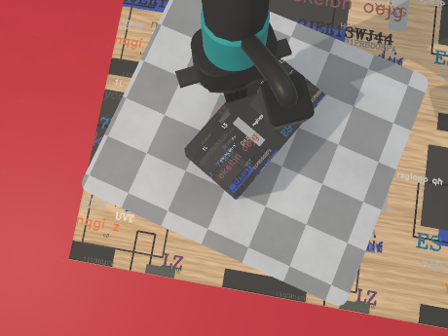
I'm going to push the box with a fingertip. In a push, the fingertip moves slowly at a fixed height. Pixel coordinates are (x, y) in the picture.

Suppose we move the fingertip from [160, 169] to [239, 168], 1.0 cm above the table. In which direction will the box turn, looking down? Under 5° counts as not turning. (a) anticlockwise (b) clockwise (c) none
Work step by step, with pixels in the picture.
In the picture, it goes mostly right.
The center of mass is at [253, 126]. Projected to the push's height, it's at [251, 130].
The push's line passes below the center of mass.
Pushing right, below the center of mass, turns it counterclockwise.
Answer: a
